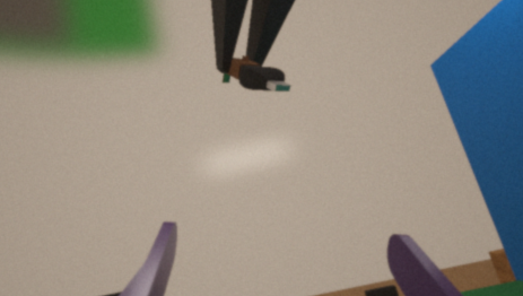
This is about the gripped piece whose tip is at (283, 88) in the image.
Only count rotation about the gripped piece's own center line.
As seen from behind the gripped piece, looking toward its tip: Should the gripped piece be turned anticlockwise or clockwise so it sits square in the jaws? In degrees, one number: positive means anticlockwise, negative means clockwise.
13
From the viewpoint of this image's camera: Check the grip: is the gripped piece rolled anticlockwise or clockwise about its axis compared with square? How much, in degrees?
13° anticlockwise
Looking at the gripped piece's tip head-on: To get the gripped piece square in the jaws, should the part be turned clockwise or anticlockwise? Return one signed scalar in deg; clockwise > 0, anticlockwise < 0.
13
